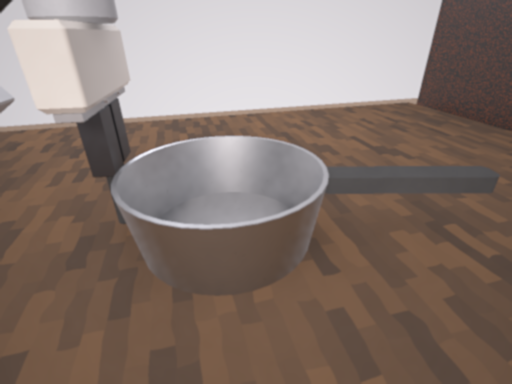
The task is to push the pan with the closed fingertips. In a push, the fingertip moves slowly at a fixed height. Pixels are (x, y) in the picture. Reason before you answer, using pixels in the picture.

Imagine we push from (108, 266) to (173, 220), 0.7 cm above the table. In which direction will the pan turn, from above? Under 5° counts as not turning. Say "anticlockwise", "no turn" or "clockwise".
Center of mass: (234, 210)
Looking along the push, its line passes 5.5 cm left of the center of mass.
Pushing on the left turns it clockwise.
Answer: clockwise
